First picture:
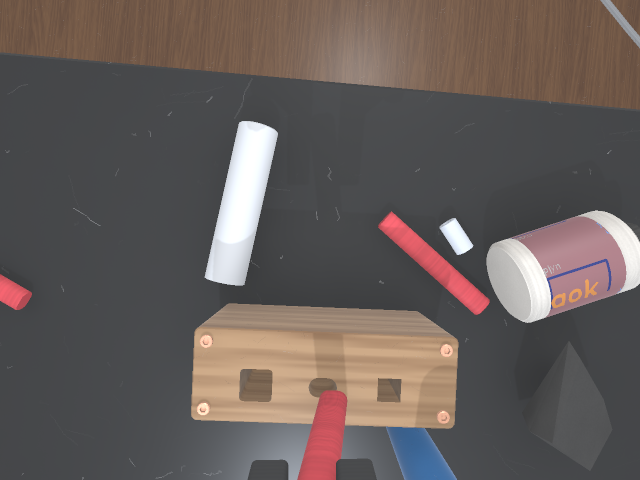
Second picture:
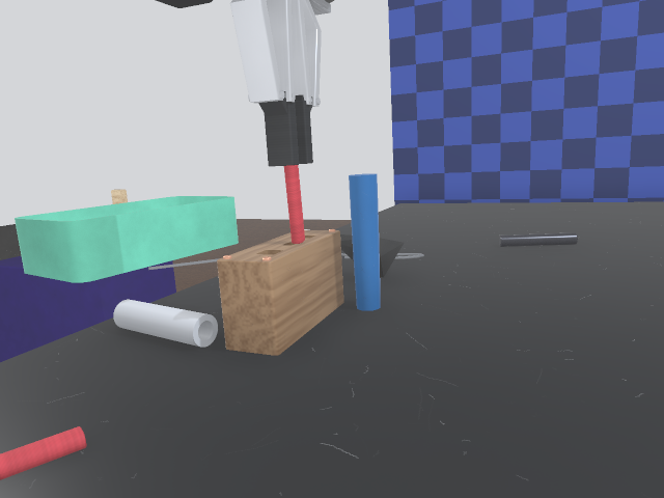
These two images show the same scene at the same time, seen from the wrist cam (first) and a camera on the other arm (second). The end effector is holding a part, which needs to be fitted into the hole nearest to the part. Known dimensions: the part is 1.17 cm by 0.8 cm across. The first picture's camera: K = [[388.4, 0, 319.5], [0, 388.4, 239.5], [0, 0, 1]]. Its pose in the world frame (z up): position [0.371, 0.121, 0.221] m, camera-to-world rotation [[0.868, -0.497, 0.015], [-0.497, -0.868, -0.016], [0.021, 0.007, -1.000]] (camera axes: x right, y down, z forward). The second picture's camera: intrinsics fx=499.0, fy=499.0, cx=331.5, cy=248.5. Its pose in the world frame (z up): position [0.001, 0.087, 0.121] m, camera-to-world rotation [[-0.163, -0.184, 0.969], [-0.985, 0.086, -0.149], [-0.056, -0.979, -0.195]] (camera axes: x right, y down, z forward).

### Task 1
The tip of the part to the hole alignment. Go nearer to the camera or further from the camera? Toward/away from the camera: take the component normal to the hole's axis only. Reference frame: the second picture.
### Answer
nearer

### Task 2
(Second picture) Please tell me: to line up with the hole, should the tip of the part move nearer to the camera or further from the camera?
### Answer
nearer

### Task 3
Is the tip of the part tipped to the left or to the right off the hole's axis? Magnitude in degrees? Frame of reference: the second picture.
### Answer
2 deg right

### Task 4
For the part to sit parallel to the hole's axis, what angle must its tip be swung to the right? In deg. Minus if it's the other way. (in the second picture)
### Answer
-2

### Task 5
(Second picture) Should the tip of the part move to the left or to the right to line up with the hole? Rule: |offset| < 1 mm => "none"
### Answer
left

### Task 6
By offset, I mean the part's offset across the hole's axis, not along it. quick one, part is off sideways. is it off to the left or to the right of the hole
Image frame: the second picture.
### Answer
to the right

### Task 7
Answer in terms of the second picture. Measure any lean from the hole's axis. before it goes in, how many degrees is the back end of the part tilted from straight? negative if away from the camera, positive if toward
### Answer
+8°

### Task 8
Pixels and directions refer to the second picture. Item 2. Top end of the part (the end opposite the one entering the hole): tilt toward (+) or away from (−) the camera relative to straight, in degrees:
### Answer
8°
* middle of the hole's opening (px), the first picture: [322, 387]
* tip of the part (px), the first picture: [333, 399]
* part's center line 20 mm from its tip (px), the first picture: [328, 424]
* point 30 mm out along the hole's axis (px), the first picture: [325, 421]
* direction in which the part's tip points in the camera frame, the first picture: [0.12, -0.04, 0.99]
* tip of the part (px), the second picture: [298, 241]
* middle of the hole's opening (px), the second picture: [290, 243]
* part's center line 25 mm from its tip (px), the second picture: [295, 206]
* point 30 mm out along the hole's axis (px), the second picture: [286, 200]
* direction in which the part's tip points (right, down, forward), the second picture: [0.07, 0.94, 0.34]
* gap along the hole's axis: 1 mm
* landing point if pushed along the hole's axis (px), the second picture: [298, 242]
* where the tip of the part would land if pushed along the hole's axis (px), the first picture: [333, 398]

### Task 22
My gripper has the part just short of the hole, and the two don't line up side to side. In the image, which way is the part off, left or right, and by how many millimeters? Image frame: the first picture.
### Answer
Right, 4 mm
